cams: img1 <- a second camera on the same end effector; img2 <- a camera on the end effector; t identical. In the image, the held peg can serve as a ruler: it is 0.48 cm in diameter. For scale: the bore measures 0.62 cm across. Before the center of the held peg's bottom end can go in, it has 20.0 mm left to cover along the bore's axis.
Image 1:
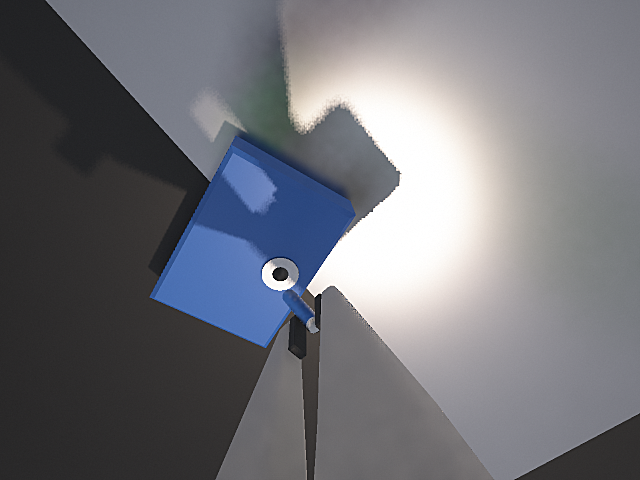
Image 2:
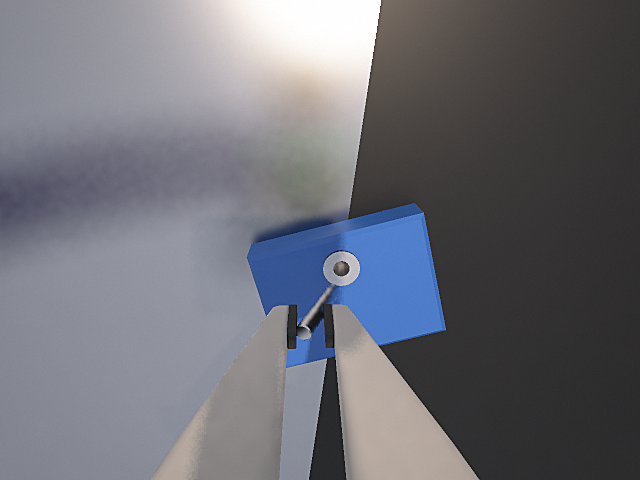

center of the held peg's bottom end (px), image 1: [289, 296]
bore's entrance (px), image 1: [280, 274]
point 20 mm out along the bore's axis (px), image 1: [279, 303]
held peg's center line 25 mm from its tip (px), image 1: [310, 320]
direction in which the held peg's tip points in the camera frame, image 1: [-0.30, -0.16, 0.94]
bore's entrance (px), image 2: [341, 268]
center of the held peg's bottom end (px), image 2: [333, 290]
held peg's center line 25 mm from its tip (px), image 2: [308, 325]
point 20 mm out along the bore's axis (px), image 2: [345, 290]
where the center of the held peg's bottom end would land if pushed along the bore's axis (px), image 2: [330, 268]
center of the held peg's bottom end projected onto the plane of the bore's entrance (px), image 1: [288, 268]
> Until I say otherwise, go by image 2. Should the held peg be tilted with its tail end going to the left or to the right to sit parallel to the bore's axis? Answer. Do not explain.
right
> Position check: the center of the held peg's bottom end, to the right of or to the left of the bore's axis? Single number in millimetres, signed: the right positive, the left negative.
-4.0
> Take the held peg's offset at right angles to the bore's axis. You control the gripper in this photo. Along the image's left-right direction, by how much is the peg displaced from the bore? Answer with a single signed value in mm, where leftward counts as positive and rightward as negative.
+4.0 mm
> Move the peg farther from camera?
Yes
